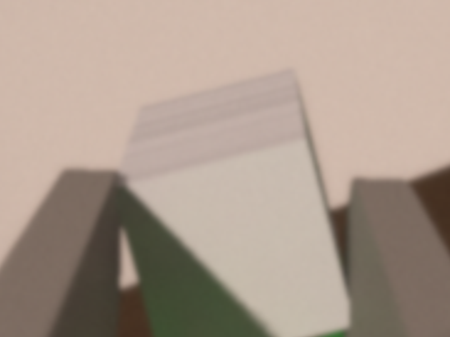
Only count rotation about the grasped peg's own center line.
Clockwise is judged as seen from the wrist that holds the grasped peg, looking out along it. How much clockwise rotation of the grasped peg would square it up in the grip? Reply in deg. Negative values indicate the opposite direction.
16.5

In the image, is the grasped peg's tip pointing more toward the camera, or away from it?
away

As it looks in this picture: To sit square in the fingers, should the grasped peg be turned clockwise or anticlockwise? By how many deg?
clockwise, 16.5°

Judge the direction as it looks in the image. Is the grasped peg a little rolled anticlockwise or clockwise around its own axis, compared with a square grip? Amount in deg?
anticlockwise, 16.5°
